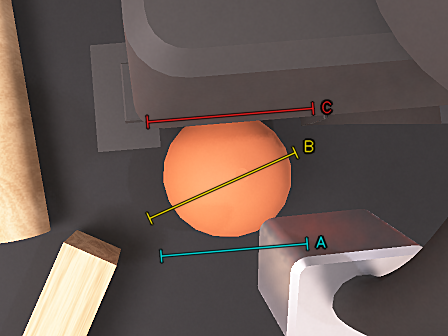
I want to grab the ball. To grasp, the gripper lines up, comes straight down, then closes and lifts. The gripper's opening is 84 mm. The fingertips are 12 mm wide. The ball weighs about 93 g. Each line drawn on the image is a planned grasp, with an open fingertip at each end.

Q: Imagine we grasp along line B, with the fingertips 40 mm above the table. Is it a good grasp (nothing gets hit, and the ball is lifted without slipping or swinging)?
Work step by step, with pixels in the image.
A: Open fingertips: (149, 218) and (295, 152)
Way in: clear.
The fingers overlap it by 27 mm from their tips.
Width at the pads: 64 mm
Once gripped, the pads press on it about 10° from head-on.
Weight: about 93 g
Center of mass: (224, 174), 4 mm horizontally from the middle of where it's gripped
The pads can hold that.
Answer: Yes
